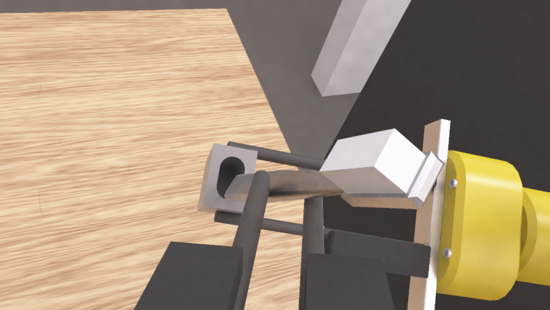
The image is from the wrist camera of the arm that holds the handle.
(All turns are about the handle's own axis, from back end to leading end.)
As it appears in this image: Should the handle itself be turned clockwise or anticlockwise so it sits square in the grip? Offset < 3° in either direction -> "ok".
anticlockwise
